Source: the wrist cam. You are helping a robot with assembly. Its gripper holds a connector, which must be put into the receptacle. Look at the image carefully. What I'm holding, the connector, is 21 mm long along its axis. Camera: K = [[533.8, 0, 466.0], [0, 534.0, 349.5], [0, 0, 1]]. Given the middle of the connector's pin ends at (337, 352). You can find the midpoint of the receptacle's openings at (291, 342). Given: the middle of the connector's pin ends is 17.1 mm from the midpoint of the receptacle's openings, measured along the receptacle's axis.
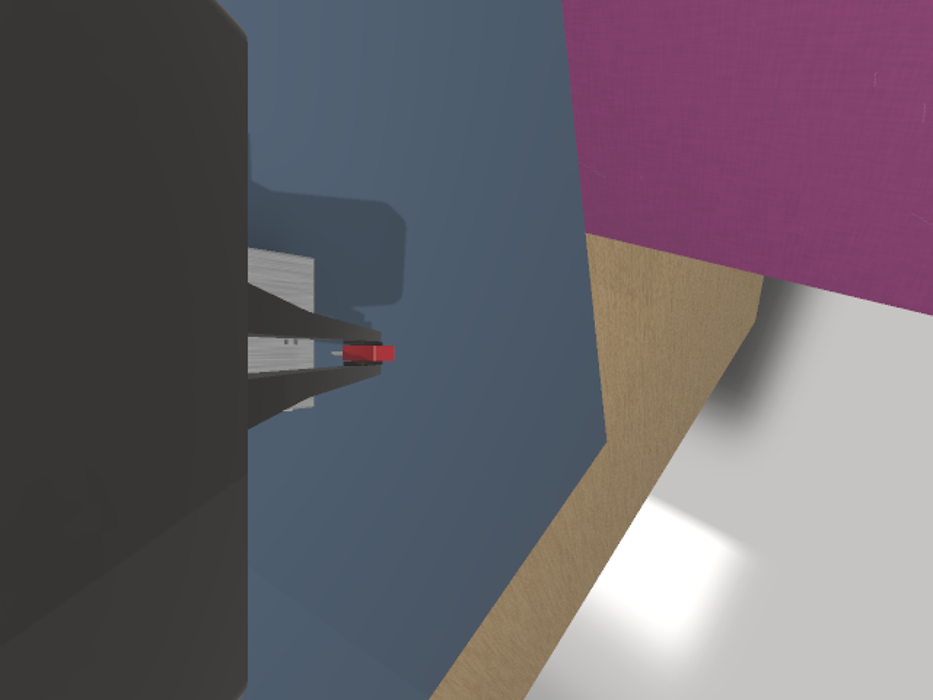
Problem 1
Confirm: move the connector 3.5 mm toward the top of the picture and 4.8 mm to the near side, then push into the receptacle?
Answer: Yes. It's already straight, so go ahead.
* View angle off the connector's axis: 39 degrees
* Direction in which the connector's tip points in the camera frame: [-0.79, 0.00, 0.61]
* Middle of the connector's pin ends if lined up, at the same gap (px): (324, 341)
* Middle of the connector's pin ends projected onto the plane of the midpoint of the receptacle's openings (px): (303, 352)
